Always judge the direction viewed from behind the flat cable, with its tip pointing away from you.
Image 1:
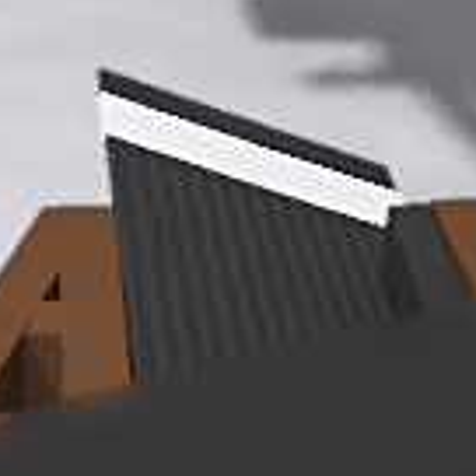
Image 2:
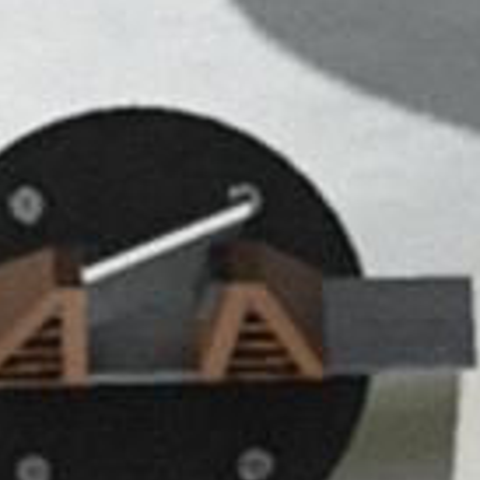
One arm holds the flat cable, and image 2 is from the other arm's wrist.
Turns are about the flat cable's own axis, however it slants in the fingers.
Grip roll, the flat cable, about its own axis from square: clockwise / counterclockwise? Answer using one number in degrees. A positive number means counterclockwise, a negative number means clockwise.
-21
